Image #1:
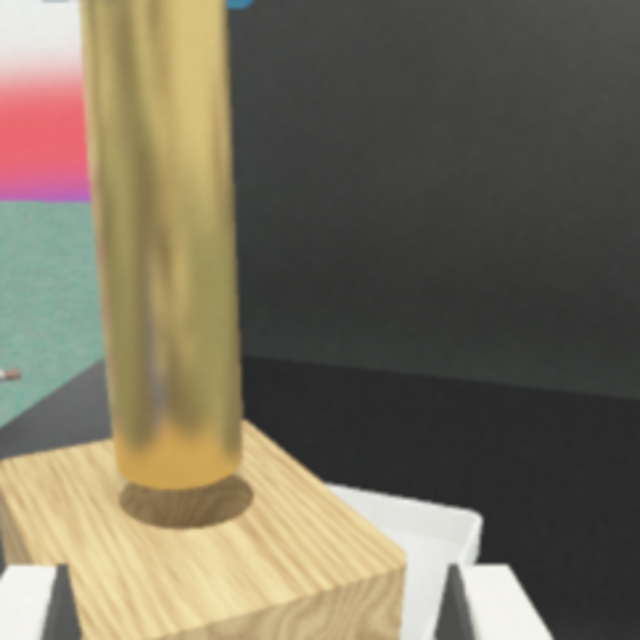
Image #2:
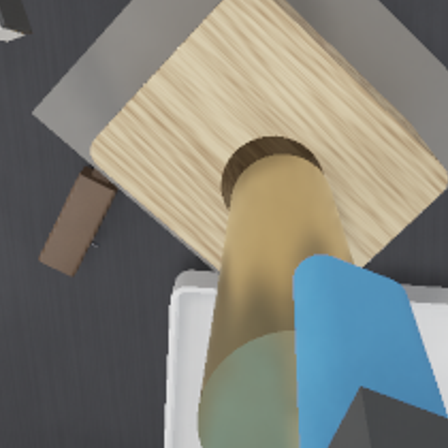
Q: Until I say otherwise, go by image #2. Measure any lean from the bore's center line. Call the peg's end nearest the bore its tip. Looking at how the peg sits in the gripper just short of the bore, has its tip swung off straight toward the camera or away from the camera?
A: Its tip has swung 3° away from the camera.
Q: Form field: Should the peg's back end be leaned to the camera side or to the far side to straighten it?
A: The back end should be leaned 3° to the far side.
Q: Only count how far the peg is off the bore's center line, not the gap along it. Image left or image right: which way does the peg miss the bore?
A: Image right
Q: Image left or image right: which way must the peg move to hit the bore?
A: Image left
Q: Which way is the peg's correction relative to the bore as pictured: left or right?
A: Left
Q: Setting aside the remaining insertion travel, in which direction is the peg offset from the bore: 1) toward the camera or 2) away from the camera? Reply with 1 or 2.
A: 2
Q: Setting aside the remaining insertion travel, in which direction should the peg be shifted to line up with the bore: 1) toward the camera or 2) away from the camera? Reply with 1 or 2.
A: 1
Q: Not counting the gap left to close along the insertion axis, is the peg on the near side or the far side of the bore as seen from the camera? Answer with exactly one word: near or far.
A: far
